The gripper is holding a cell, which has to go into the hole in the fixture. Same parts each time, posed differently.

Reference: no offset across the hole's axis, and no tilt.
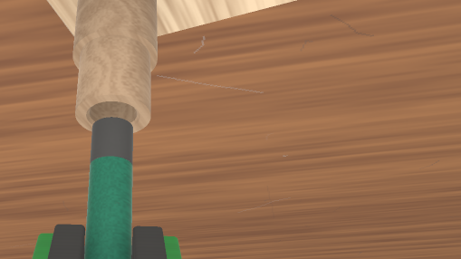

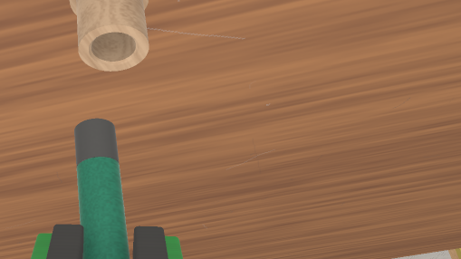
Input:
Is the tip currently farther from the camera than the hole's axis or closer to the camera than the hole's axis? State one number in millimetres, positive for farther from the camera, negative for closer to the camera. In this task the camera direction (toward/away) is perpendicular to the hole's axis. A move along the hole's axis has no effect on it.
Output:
2.9

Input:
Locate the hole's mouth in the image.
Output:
(113, 49)

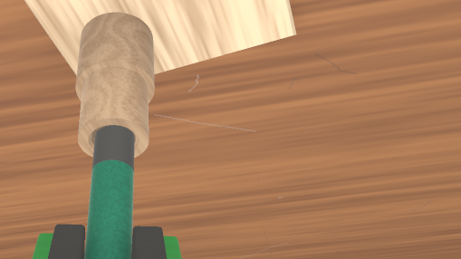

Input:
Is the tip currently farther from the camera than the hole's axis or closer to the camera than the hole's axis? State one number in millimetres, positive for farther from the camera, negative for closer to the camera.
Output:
-5.9

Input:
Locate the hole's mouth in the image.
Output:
(113, 141)

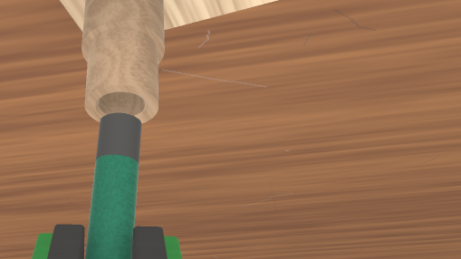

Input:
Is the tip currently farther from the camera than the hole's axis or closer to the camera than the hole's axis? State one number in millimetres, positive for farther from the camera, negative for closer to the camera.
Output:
-4.3

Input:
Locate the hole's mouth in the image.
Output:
(121, 107)

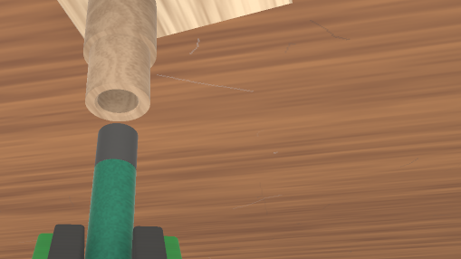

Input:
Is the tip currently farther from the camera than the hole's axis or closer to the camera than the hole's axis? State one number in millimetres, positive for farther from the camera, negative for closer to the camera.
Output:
-12.3

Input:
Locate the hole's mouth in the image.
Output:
(117, 103)

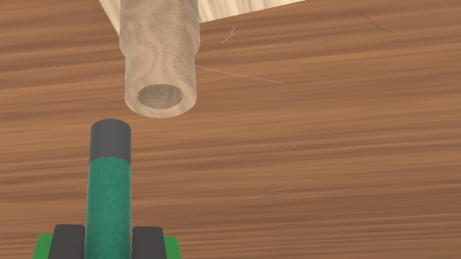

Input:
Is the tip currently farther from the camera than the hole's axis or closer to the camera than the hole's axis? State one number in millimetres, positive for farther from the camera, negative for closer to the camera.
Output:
-1.9

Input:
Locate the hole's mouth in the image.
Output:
(160, 98)

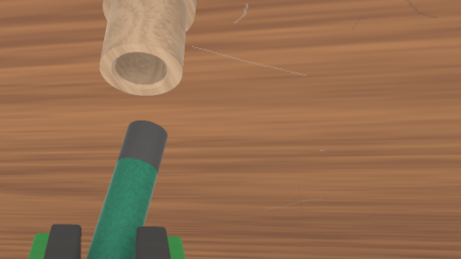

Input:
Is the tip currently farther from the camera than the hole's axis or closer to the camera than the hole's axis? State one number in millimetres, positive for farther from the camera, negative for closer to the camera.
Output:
16.6

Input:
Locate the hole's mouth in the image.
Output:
(140, 71)

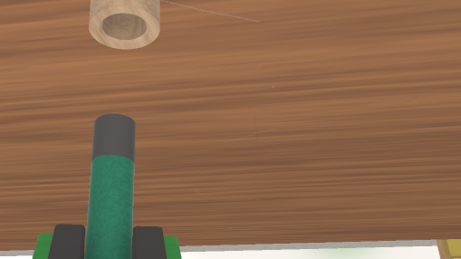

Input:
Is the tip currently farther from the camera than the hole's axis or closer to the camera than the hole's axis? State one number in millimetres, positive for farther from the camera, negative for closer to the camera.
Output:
0.5

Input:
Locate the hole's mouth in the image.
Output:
(124, 29)
